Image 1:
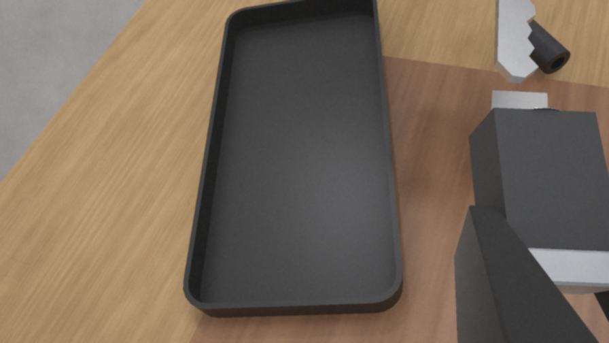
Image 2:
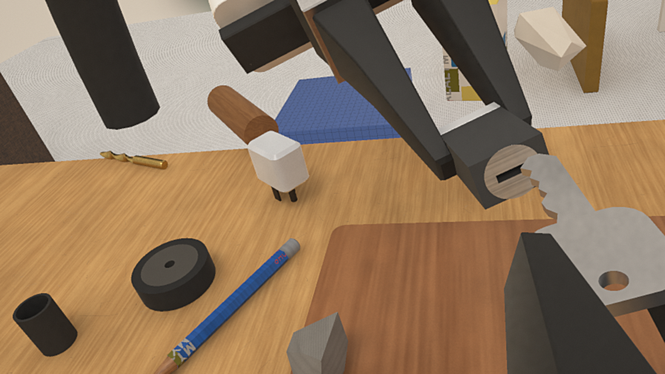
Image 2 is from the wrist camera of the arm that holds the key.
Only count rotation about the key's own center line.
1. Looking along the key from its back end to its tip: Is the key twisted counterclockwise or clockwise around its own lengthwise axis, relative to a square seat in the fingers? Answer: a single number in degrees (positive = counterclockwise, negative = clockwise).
27
